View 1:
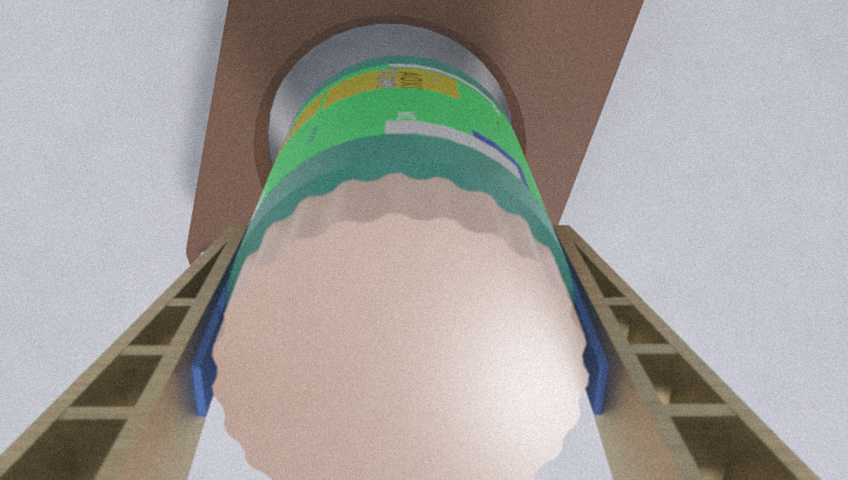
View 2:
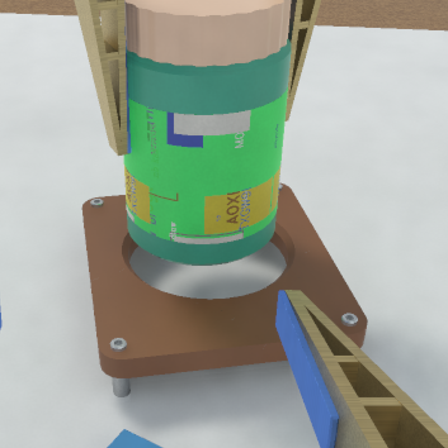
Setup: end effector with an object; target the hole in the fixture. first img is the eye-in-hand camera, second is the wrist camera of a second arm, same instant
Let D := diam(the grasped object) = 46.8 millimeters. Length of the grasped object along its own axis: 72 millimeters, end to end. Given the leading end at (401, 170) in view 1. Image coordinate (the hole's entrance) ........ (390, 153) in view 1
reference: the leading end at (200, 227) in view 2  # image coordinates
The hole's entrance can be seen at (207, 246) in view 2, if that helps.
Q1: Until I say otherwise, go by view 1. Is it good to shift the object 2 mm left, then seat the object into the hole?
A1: Yes. It's already straight, so go ahead.
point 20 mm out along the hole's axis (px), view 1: (389, 190)
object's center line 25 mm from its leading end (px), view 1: (401, 222)
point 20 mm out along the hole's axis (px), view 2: (209, 192)
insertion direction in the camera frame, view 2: [0.02, 0.79, 0.61]
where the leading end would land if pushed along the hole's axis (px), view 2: (200, 246)
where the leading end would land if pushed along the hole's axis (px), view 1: (401, 157)
